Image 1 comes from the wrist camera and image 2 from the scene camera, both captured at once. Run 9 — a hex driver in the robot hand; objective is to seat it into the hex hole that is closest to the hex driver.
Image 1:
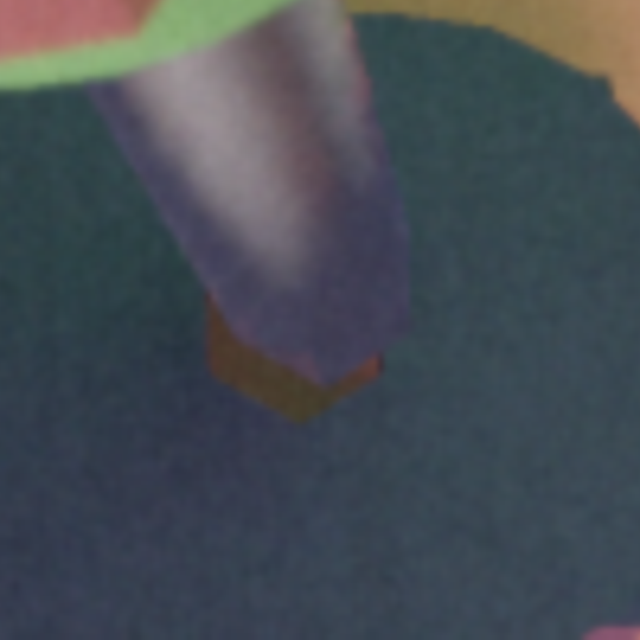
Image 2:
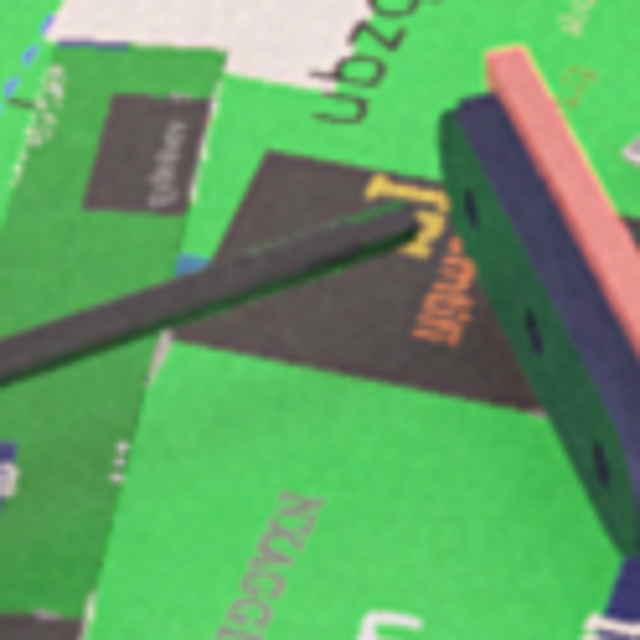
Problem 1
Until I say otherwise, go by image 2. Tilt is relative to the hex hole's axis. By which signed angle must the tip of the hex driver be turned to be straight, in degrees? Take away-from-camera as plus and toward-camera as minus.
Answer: -7.0°
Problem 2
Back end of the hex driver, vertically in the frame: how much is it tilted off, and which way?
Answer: 6.2°, down
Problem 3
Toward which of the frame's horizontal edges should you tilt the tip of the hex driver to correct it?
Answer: Toward the bottom edge
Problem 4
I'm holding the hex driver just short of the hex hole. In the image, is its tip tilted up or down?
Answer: Up
